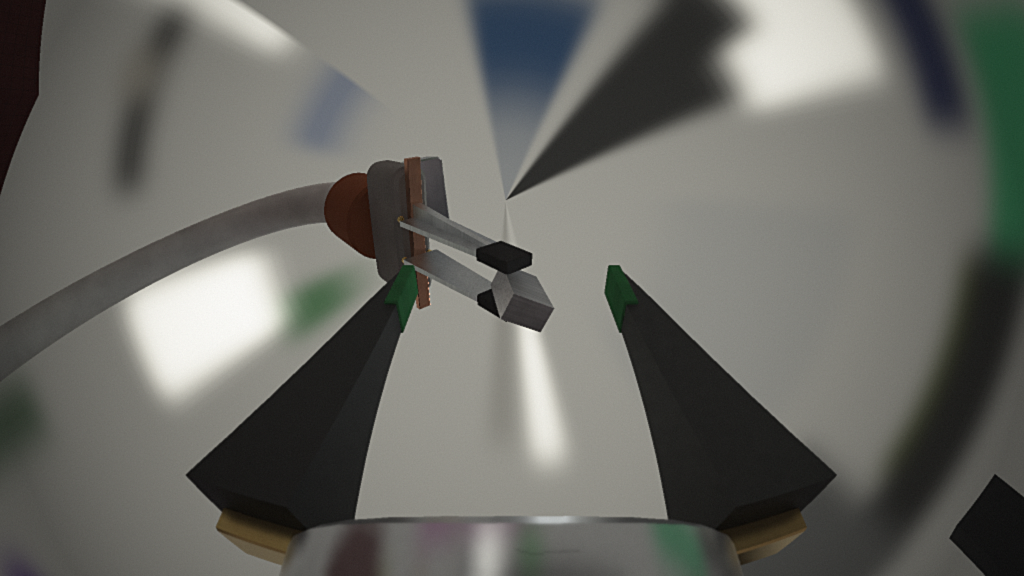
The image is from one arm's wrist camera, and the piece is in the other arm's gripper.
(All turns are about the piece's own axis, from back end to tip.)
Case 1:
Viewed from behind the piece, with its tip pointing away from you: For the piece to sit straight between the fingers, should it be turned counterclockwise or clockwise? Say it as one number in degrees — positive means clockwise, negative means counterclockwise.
25

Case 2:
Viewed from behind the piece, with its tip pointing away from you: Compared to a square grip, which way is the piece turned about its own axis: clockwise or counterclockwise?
Counterclockwise

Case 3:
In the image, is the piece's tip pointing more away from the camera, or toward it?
Toward
